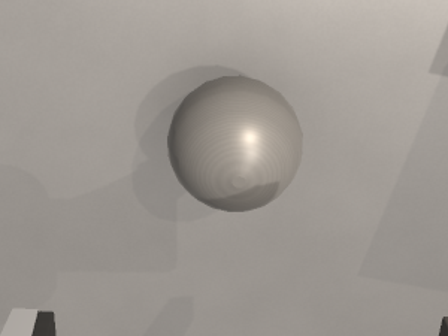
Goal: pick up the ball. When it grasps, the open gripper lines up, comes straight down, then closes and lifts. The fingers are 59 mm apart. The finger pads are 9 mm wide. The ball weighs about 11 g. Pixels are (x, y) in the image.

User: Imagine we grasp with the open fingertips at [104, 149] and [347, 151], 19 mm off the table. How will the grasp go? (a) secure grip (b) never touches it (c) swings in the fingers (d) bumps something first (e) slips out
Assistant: a
